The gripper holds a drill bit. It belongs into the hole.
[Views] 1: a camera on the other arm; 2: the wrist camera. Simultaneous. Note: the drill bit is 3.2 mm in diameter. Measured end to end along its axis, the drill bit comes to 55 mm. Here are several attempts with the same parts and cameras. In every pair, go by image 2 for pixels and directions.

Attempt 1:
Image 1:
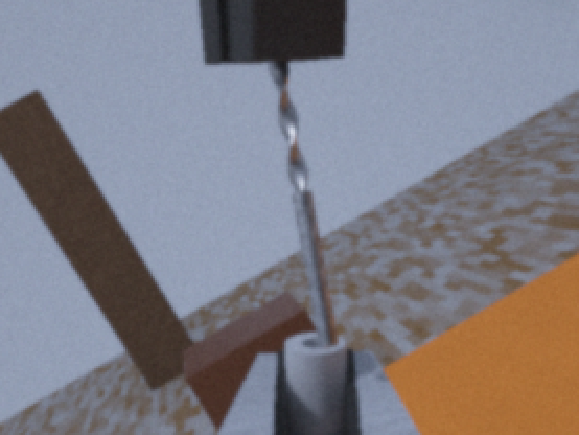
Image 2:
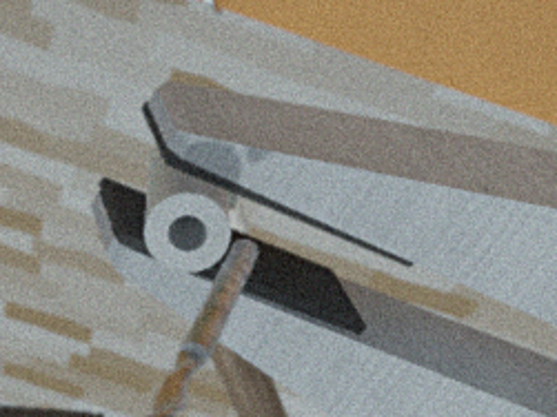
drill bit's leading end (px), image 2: (245, 250)
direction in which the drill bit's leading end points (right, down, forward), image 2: [0.29, -0.52, 0.80]
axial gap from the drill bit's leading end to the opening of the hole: 1.9 mm

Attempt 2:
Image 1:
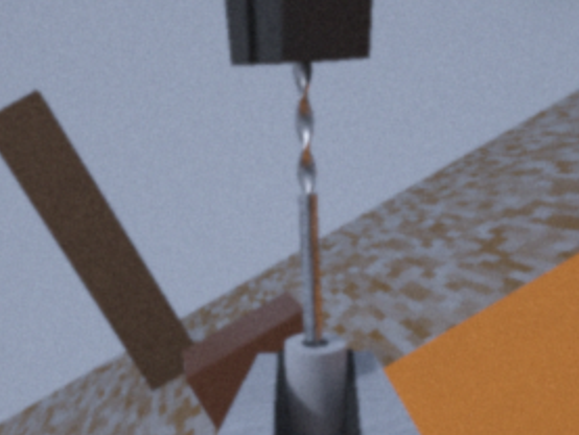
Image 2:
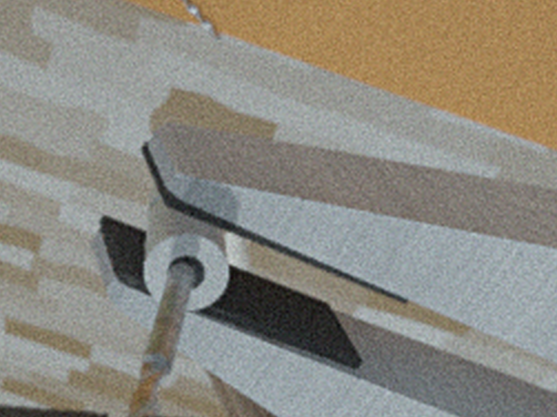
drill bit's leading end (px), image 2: (181, 274)
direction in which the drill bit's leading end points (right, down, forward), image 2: [0.14, -0.47, 0.87]
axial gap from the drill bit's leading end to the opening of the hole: 0.3 mm
